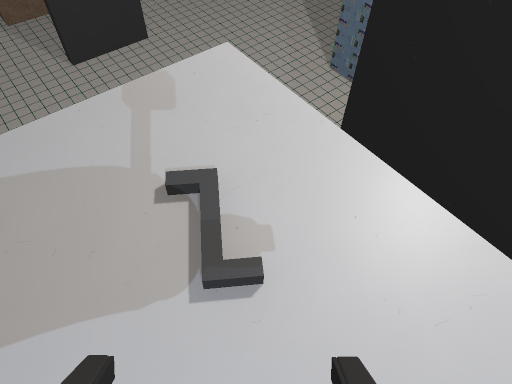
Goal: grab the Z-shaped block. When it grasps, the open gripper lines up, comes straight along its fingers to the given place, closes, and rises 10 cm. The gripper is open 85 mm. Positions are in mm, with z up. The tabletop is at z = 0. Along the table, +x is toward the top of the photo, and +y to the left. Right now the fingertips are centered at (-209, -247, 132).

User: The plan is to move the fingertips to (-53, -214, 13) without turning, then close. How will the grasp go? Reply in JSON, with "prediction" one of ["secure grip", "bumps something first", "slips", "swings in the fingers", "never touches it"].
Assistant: {"prediction": "secure grip"}
